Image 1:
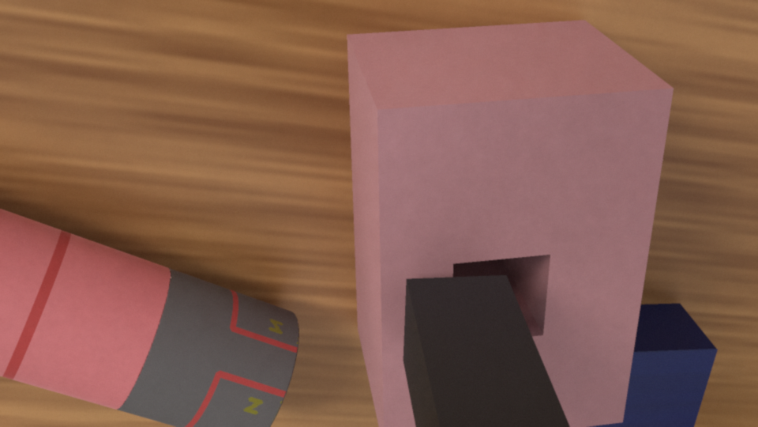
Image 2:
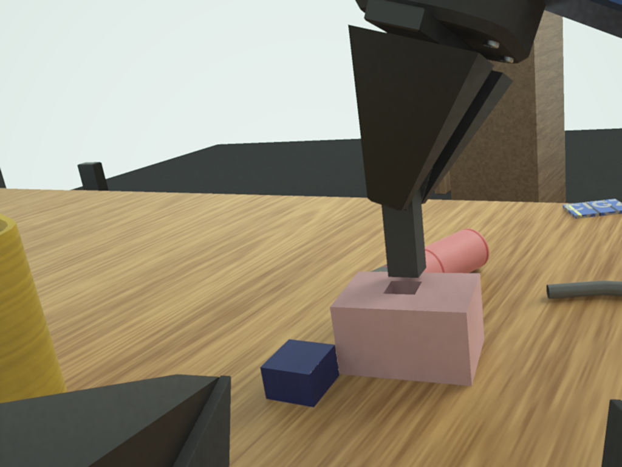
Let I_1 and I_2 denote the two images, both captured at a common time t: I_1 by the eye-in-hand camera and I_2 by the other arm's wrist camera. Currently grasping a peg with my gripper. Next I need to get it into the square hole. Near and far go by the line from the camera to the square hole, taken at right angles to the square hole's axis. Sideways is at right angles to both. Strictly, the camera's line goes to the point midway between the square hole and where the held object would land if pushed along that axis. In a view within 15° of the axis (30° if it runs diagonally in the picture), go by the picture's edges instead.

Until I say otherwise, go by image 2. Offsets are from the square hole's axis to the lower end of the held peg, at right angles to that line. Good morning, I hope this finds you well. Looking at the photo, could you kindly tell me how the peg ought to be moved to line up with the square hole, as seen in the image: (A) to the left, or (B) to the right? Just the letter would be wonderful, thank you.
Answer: A
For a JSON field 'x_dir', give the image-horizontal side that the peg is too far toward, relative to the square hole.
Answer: right
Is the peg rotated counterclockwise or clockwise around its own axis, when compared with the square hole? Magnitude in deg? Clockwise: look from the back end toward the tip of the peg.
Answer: 2° clockwise
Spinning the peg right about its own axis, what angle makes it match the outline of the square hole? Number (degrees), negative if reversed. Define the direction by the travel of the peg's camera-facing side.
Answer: 2
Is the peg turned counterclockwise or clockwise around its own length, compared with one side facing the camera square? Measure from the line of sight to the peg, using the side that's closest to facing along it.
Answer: clockwise
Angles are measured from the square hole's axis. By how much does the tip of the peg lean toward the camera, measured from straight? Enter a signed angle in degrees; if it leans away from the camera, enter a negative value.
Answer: 3°
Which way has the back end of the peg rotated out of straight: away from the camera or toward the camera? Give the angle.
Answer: Away from the camera, 3°
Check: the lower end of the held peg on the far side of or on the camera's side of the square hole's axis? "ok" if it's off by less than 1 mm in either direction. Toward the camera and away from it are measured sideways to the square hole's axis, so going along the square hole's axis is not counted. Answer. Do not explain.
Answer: far side
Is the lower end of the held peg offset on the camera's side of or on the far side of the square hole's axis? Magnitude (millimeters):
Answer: 6.3 mm to the far side
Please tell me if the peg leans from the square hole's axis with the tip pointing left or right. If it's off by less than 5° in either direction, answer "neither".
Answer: neither
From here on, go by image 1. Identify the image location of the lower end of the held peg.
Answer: (453, 318)
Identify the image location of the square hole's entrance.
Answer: (499, 300)
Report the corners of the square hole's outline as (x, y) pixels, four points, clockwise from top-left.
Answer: (453, 263), (550, 254), (543, 335), (451, 345)
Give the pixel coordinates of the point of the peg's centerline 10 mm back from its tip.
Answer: (469, 371)
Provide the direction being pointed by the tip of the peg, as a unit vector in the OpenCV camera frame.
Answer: [-0.09, -0.47, 0.88]
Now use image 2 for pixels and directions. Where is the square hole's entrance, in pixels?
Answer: (402, 287)
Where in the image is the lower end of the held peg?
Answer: (407, 272)
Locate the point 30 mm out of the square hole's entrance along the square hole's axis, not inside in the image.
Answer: (394, 212)
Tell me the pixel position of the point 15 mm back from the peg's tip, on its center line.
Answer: (404, 235)
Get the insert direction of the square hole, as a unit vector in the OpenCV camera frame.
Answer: [0.14, 0.94, 0.30]
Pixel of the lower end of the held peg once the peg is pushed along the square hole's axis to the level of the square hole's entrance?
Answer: (408, 280)
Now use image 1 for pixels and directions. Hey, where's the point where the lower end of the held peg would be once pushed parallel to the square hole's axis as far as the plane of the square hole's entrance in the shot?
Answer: (447, 302)
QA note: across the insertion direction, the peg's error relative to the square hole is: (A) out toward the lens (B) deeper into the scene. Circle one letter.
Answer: A
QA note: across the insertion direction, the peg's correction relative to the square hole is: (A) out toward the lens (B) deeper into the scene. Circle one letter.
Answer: B
